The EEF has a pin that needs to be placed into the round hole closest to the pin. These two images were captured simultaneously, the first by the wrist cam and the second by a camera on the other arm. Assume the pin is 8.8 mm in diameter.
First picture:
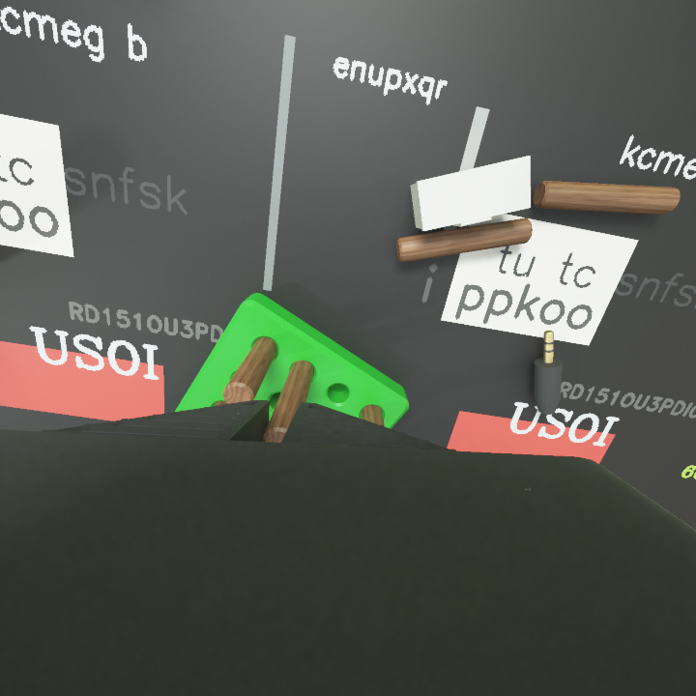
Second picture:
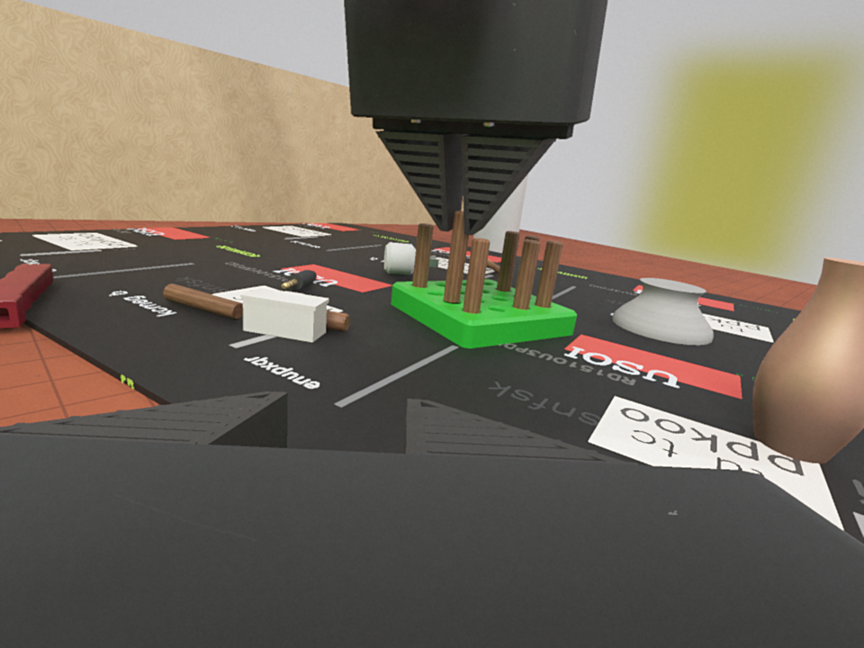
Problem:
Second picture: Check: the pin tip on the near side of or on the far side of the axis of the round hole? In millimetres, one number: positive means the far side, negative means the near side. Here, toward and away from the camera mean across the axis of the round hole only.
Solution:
-1.4

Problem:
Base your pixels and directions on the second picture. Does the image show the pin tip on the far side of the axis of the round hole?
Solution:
No
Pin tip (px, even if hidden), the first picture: (302, 369)
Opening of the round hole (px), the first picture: (302, 372)
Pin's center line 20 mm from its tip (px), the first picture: (294, 394)
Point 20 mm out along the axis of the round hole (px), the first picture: (296, 398)
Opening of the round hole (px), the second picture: (452, 301)
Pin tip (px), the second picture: (451, 301)
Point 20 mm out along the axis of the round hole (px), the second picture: (456, 264)
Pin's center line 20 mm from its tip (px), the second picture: (456, 264)
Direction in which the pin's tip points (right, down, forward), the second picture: [-0.12, 0.94, 0.33]
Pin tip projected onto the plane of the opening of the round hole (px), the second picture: (451, 301)
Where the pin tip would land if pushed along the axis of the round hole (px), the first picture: (302, 369)
